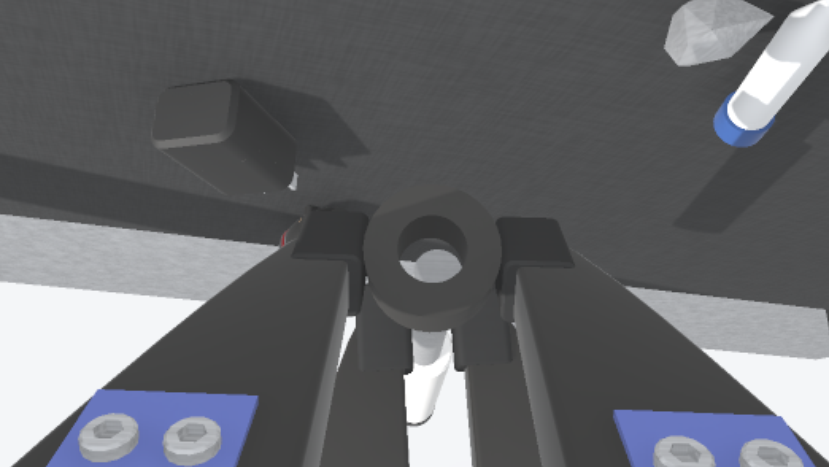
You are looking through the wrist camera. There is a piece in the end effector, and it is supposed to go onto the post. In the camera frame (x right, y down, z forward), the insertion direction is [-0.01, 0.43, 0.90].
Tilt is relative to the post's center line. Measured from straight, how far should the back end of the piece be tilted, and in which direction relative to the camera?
2°, away from the camera

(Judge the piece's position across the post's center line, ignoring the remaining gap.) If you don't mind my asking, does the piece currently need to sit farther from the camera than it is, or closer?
farther

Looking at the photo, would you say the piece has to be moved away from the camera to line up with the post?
Yes

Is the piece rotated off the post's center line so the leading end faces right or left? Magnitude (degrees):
right, 1°

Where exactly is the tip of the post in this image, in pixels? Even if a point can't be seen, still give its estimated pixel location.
[438, 272]

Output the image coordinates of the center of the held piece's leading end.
[430, 268]

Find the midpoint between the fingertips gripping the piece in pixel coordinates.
[430, 241]

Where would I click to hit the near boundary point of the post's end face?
[434, 296]

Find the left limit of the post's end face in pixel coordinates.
[413, 268]

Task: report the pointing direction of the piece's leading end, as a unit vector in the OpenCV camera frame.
[0.02, 0.40, 0.92]

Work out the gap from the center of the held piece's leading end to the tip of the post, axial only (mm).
3.4 mm

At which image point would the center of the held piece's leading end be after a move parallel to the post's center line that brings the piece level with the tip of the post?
[429, 275]
